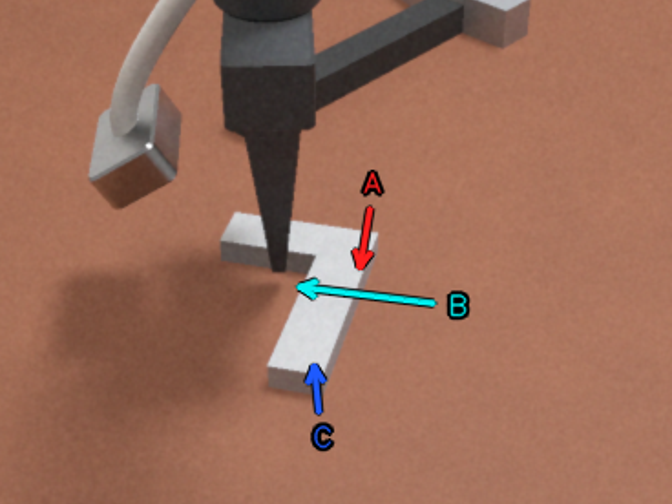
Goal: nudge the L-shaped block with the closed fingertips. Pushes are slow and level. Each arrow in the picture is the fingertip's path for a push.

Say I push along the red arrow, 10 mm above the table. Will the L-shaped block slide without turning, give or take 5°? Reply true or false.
false
